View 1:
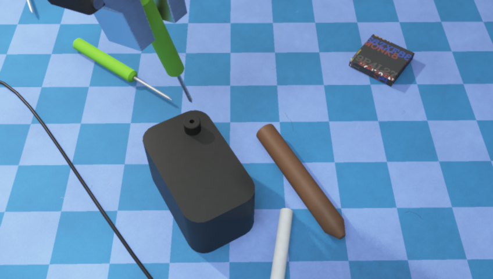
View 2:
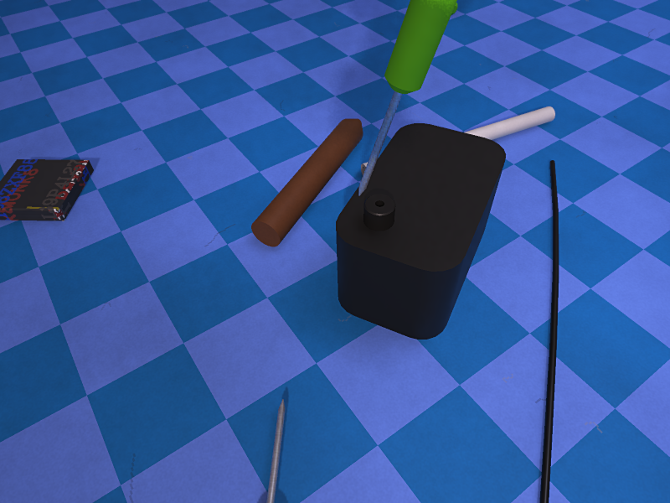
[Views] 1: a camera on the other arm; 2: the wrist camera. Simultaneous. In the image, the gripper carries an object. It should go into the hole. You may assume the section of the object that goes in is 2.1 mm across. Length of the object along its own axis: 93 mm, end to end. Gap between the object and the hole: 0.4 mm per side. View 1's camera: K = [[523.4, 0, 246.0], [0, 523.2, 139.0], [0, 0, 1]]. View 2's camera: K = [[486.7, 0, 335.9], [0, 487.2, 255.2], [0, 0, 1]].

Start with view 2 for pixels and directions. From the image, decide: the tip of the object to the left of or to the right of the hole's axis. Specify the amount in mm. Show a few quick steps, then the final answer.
Leading end at [359, 195], hole at [379, 203]
Gap along the axis ≈ 7.1 mm
Pushed straight in, it lands at [359, 213]
Its miss has a component of 20.3 px to the left
Scale that way ≈ 3.37 px/mm
Offset = 20.3 / 3.37 = 6.0 mm
Final answer: Left, 6.0 mm
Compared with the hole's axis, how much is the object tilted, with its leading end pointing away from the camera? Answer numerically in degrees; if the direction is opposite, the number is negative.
-2
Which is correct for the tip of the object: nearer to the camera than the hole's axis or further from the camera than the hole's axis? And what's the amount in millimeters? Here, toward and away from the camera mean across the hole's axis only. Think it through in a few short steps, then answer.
View 2: leading end at [359, 195], hole at [379, 203]
View 1: leading end at [191, 102], hole at [191, 121]
Let g be the gap along the axis, d the offset away from view 2's camera, and s the offset to the right in view 2
s ≈ -6.0 mm
In view 2 it looks 2.0 mm out along the axis: 0.74 g + 0.68 d + 0.02 s = 2.0
In view 1 it looks 10.4 mm out along the axis: 0.63 g - 0.57 d - 0.53 s = 10.4
Solving: g = 7.2 mm, d = -4.7 mm
Final answer: Nearer, 4.7 mm
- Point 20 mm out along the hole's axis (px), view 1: [188, 97]
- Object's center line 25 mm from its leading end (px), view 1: [180, 80]
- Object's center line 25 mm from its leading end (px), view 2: [387, 120]
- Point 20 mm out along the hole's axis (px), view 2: [383, 148]
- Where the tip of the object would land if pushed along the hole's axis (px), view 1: [192, 110]
